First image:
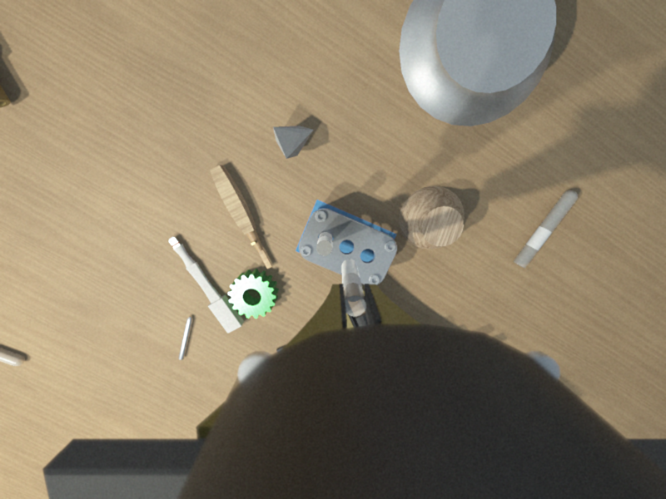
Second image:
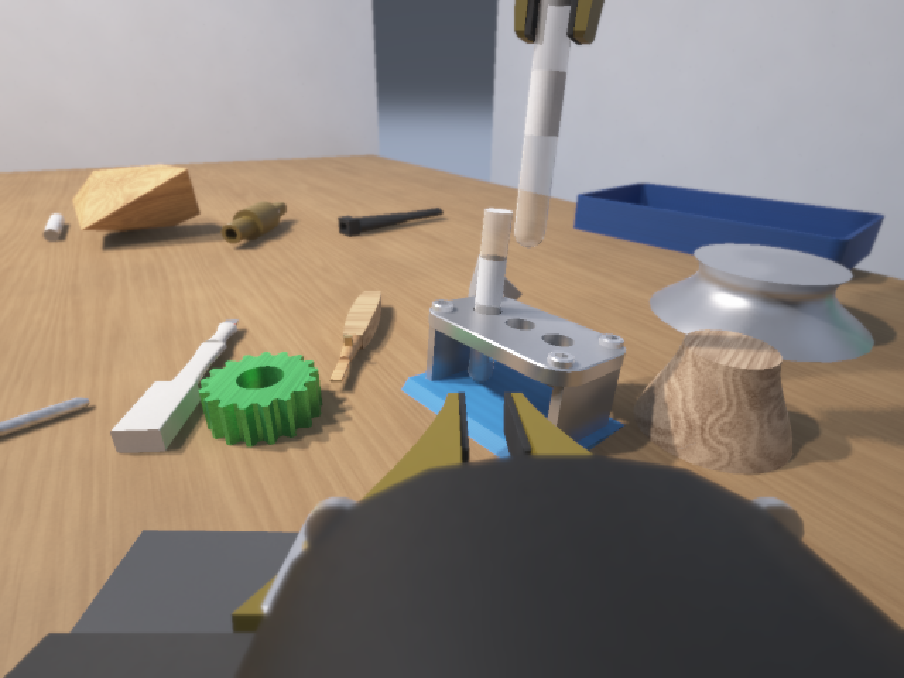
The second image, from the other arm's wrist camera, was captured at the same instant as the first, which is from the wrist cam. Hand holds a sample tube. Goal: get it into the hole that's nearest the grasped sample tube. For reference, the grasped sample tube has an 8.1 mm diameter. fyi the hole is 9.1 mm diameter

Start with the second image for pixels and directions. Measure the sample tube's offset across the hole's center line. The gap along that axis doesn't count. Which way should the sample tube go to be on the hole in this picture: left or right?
right
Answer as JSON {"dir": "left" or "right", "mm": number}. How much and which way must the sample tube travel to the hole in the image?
{"dir": "right", "mm": 1.0}
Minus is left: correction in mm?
1.0 mm
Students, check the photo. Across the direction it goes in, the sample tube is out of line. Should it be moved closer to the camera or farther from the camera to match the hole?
Farther
